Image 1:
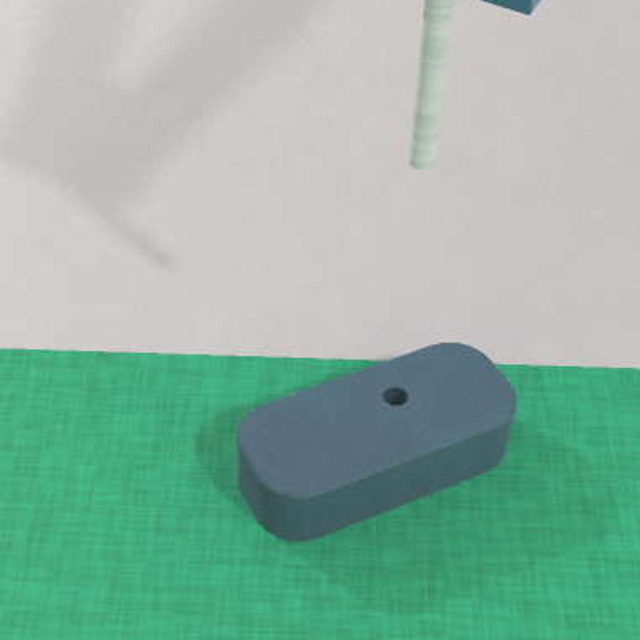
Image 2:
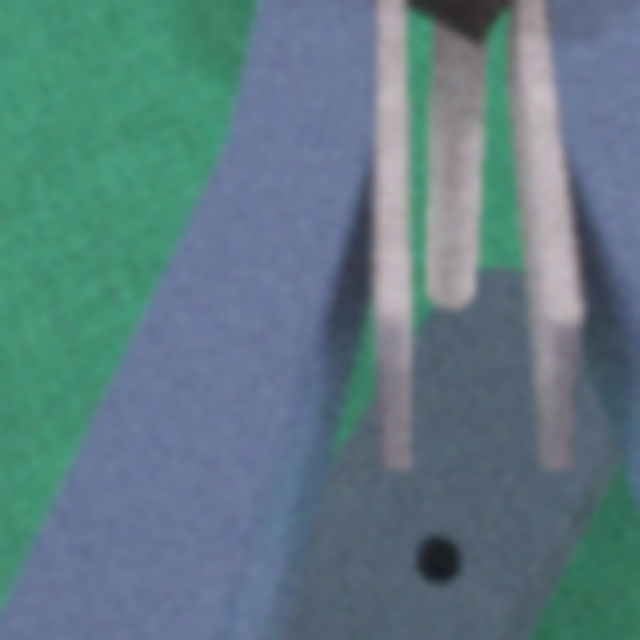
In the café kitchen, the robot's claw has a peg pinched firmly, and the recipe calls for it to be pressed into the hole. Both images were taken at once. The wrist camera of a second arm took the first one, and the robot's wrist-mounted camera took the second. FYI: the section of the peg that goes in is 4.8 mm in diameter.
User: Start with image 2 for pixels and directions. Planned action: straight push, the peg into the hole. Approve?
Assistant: Yes. It's lined up and straight, so slide it straight in.
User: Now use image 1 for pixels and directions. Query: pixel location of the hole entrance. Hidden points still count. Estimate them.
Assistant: (395, 395)
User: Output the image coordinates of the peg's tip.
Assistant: (421, 162)
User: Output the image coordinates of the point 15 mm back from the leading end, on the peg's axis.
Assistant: (429, 91)
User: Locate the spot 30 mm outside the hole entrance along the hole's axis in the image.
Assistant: (407, 295)
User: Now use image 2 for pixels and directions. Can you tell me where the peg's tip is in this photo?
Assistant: (450, 286)
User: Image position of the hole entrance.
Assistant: (439, 558)
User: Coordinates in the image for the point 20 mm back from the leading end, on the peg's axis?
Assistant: (454, 173)
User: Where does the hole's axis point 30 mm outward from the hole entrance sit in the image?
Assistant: (442, 441)
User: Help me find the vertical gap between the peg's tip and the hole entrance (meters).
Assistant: 0.0626 m
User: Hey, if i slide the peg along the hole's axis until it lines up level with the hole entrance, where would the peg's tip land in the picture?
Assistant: (442, 559)
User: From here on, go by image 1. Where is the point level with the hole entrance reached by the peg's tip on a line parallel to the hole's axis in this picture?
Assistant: (394, 395)
